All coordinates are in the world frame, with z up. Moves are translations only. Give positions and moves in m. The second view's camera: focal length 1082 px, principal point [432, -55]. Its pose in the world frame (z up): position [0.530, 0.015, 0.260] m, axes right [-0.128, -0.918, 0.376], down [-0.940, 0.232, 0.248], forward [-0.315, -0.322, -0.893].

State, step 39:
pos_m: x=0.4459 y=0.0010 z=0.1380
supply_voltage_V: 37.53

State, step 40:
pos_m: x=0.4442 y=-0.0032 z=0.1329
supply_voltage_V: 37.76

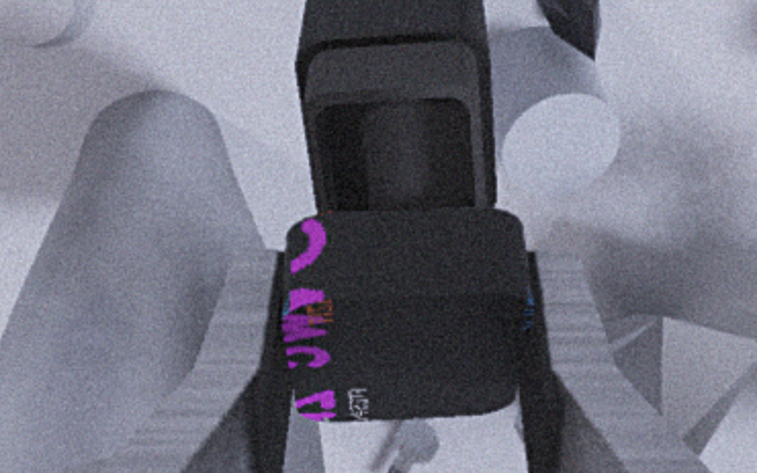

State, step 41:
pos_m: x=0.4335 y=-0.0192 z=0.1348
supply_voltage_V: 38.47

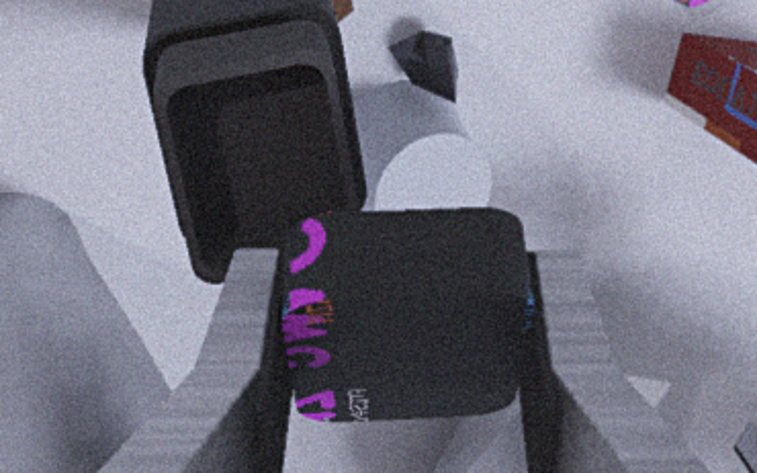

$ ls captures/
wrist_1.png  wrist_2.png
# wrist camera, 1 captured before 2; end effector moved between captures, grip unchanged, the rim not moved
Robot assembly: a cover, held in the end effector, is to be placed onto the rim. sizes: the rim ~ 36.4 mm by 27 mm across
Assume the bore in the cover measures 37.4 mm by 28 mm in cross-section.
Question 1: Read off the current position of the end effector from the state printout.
x=0.4335 y=-0.0192 z=0.1348
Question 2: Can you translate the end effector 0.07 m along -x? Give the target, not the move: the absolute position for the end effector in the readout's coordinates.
x=0.3635 y=-0.0192 z=0.1348
